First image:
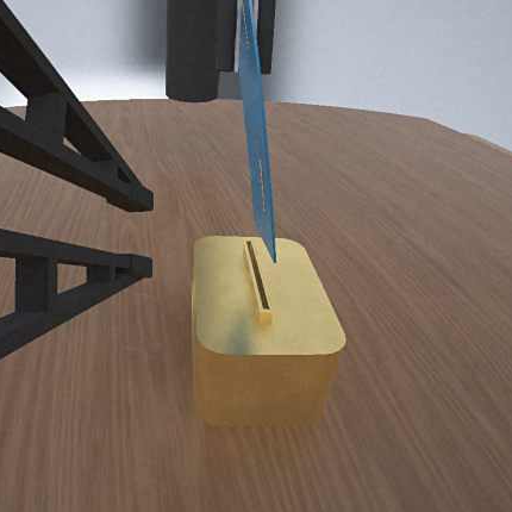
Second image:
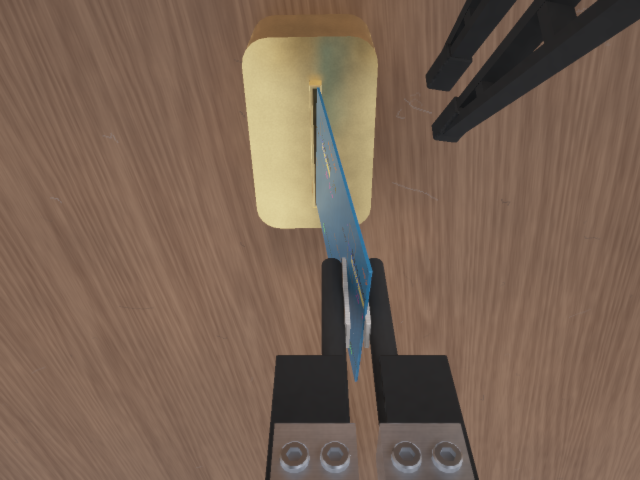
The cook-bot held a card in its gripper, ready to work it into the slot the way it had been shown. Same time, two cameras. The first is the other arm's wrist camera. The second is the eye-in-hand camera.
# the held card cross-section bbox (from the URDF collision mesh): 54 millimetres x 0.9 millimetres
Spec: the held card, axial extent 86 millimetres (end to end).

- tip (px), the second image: (317,149)
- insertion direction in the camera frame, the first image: [-0.03, 0.85, 0.53]
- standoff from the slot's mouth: 19.0 mm
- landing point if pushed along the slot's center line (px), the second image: (317,129)
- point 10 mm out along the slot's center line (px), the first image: (258,249)
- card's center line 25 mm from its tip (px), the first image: (258,173)
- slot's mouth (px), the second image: (316,151)
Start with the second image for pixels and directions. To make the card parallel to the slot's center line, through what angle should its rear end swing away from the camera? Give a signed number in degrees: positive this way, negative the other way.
-10.3
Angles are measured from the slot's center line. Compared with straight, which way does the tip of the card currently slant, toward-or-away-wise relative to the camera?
Toward the camera
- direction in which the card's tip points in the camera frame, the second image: [-0.15, -0.72, 0.68]
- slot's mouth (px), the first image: (256,270)
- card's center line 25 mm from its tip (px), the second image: (327,191)
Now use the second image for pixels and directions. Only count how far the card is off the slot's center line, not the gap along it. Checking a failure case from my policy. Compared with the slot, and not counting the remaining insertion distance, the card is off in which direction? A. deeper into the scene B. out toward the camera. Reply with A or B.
B
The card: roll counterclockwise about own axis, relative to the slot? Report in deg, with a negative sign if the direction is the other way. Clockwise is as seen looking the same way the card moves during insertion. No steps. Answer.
-0.9
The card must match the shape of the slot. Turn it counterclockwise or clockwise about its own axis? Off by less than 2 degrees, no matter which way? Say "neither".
neither
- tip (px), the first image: (263,240)
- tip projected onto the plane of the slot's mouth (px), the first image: (258,283)
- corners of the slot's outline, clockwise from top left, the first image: (246,241), (251,241), (269,309), (263,309)
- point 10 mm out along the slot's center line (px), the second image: (316,162)
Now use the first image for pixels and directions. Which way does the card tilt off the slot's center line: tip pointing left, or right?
right
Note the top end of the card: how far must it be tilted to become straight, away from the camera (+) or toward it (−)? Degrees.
-8.7°
